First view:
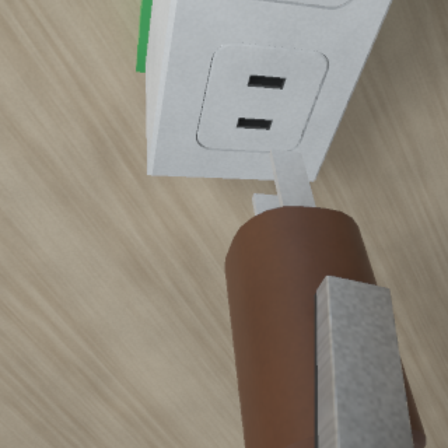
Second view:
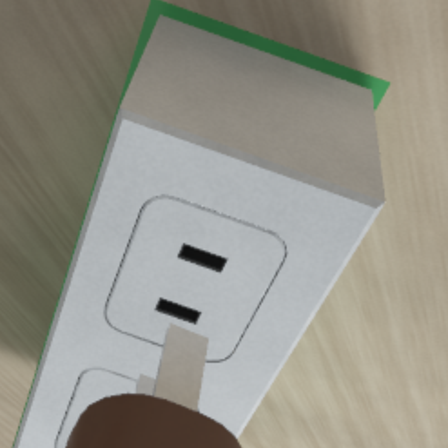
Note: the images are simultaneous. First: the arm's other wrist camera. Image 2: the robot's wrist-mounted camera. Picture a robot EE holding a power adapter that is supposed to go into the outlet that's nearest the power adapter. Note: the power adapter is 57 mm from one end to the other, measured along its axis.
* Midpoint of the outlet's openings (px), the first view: [260, 103]
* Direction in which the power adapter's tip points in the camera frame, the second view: [0.21, -0.68, 0.70]
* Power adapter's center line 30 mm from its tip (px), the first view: [302, 301]
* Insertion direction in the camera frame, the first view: [-0.17, -0.73, 0.66]
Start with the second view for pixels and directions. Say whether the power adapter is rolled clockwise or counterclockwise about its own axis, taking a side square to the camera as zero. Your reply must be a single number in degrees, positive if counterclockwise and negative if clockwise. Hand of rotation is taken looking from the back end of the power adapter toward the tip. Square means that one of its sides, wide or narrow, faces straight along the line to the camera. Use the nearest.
-14
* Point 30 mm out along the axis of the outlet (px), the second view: [165, 406]
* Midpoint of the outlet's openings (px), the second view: [189, 285]
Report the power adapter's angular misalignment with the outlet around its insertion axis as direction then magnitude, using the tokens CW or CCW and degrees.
CW 4
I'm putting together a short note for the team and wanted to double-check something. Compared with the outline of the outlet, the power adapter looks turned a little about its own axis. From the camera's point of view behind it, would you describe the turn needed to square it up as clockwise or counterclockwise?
Counterclockwise
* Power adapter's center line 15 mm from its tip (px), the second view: [157, 431]
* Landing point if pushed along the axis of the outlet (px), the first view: [262, 106]
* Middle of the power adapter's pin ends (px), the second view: [172, 357]
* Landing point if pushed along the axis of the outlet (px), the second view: [188, 280]
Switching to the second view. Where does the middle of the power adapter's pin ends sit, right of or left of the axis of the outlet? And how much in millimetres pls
Left, 0.4 mm
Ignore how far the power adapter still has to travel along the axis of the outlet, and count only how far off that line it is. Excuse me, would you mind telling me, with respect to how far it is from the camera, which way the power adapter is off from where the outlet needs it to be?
Too near the camera
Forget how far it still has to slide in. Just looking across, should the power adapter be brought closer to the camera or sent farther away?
farther away
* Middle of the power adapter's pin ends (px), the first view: [275, 174]
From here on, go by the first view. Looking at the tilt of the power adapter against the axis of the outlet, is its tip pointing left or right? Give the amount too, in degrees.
Left, 1°
